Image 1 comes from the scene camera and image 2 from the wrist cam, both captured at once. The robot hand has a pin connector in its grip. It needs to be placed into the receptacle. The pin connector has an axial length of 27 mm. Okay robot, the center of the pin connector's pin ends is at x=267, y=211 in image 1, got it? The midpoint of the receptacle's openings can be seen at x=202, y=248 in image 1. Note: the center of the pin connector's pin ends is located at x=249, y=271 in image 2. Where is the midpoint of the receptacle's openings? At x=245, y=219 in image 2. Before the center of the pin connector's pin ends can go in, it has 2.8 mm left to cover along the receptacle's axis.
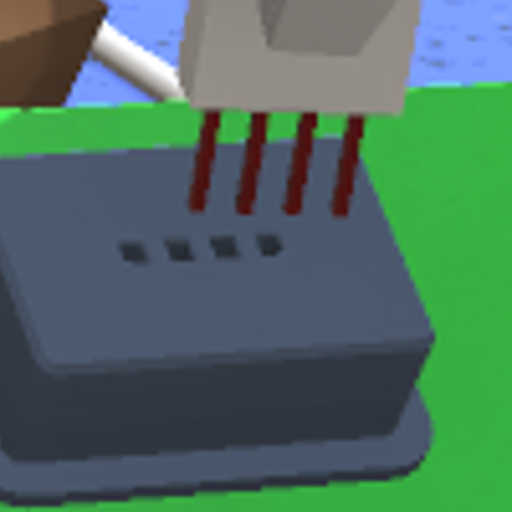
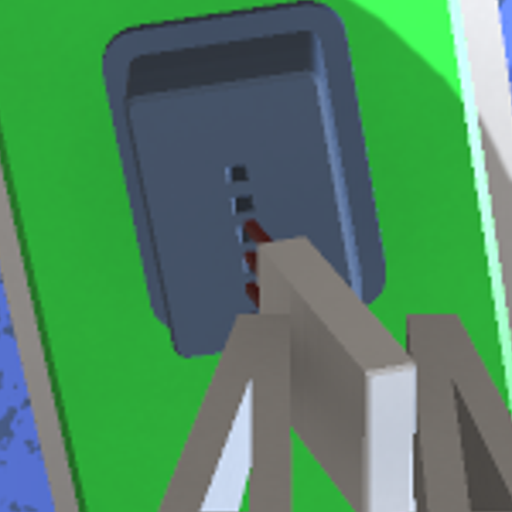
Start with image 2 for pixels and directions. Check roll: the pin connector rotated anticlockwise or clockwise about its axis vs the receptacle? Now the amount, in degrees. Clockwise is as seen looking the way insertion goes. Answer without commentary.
9° clockwise
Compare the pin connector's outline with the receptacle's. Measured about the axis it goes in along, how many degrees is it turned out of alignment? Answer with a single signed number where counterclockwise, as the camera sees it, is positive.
-9 degrees
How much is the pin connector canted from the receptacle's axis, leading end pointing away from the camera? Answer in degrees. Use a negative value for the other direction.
3
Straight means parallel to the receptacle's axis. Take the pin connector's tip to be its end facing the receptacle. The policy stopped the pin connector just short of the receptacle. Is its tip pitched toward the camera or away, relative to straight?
Its tip is pitched away from the camera.
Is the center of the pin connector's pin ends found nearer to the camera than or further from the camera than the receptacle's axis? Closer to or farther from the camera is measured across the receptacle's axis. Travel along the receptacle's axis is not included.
further
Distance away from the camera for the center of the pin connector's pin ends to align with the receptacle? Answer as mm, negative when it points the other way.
-2.8
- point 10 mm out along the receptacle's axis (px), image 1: x=254, y=120
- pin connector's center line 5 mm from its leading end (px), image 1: x=282, y=126
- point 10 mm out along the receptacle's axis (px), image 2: x=244, y=286
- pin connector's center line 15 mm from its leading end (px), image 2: x=323, y=361
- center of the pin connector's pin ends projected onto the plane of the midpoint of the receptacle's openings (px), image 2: x=250, y=252
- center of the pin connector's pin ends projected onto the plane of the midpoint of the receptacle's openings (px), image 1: x=252, y=247
